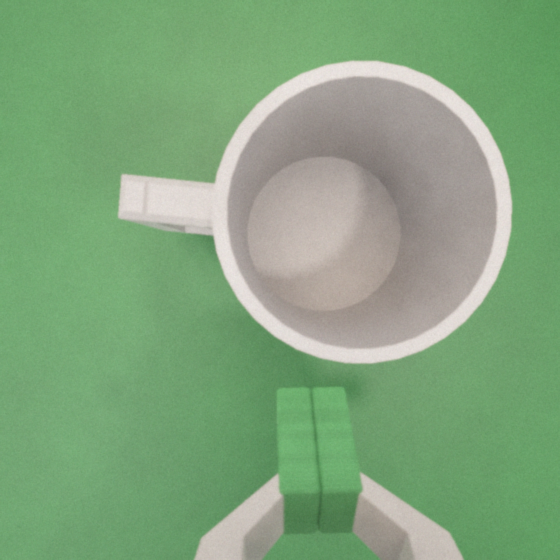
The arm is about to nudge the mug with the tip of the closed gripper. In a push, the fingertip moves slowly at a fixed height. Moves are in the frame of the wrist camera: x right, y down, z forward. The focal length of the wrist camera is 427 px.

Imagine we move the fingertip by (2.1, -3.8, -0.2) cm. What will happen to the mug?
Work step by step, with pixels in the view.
The push goes from (309, 409) to (379, 283).
In the view, it goes mostly up.
The center of mass is at (317, 227). Projected to the push's height, it's at (326, 220).
The push's line passes right of the center of mass.
Pushing up, right of the center of mass, turns it counterclockwise.
Answer: It slides, and turns counterclockwise by about 25° (seen from above).

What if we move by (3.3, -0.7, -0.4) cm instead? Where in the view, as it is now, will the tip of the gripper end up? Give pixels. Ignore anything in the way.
(423, 390)

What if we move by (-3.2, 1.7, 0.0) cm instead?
(204, 466)
